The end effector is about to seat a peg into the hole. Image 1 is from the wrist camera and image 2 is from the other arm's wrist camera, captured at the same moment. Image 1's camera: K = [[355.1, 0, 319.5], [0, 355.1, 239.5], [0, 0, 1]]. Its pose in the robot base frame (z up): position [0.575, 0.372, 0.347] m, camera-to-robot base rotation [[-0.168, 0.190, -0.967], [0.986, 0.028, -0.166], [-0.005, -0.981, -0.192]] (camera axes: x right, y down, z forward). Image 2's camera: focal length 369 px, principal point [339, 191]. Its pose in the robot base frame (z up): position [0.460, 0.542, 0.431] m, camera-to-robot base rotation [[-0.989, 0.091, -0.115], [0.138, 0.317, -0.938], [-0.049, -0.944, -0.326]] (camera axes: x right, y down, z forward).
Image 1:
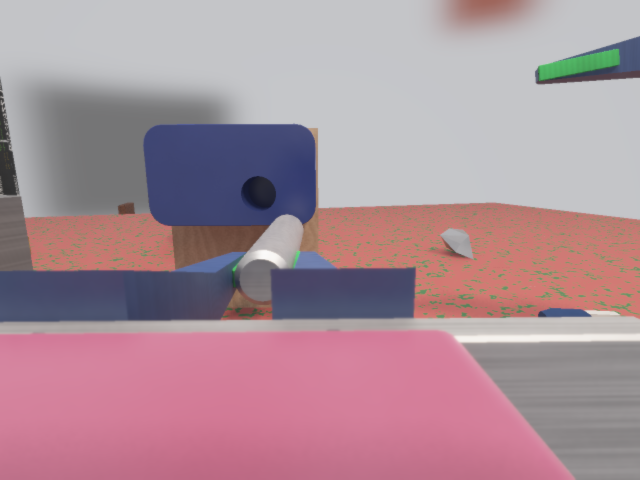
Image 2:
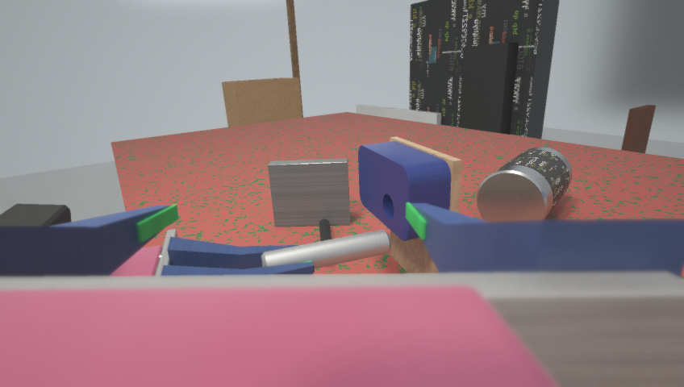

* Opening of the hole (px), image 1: [258, 193]
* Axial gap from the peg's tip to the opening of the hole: 8.0 mm
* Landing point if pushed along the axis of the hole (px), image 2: [398, 238]
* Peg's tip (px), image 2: [387, 241]
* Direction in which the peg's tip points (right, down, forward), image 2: [0.95, -0.15, 0.27]
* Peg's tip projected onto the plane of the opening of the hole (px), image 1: [288, 227]
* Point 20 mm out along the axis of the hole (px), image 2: [361, 211]
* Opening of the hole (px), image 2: [388, 206]
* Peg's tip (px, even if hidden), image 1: [287, 230]
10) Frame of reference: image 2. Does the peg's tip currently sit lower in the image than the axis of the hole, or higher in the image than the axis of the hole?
Lower
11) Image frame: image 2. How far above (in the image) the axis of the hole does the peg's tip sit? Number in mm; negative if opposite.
-22.6
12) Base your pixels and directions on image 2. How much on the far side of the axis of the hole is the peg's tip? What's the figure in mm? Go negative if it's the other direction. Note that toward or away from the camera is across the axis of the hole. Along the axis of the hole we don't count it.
-5.9
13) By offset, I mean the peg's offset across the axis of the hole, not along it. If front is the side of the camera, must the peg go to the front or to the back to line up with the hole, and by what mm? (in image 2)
To the back, 5.9 mm.
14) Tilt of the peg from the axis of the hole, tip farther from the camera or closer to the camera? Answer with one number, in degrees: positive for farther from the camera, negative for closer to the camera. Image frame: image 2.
0
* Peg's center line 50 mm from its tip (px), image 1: [275, 253]
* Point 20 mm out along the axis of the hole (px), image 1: [251, 196]
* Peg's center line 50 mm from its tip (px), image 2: [314, 255]
